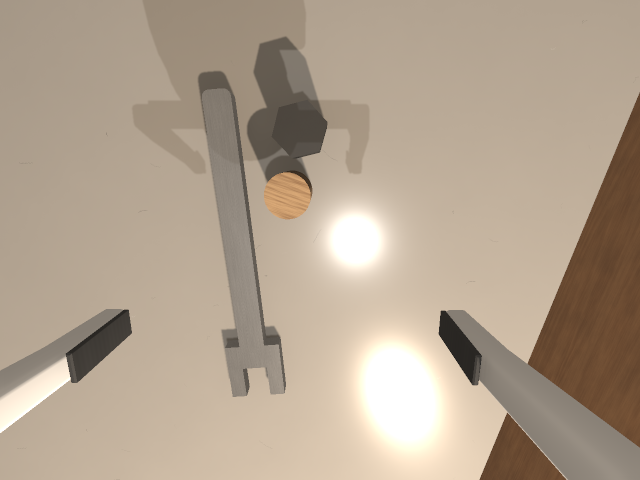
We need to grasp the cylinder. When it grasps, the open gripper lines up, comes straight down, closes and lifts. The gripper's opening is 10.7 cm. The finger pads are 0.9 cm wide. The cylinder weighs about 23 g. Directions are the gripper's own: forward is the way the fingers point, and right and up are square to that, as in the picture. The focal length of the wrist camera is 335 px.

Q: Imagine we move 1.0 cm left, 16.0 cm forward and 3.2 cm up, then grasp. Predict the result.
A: It's held firmly, and lifts cleanly.

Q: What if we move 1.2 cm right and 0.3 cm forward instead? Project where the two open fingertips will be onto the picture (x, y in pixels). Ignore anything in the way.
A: [169, 316] and [469, 317]

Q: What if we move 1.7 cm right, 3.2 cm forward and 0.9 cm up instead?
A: [208, 266] and [454, 267]

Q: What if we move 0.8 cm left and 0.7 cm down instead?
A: [110, 338] and [414, 339]

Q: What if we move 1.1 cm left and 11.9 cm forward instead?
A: [211, 240] and [365, 240]

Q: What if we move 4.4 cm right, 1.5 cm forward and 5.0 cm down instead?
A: [268, 412] and [520, 414]

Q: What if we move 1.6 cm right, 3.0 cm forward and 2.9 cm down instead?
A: [210, 348] and [447, 349]

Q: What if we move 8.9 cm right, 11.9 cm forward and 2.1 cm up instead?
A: [355, 211] and [514, 211]
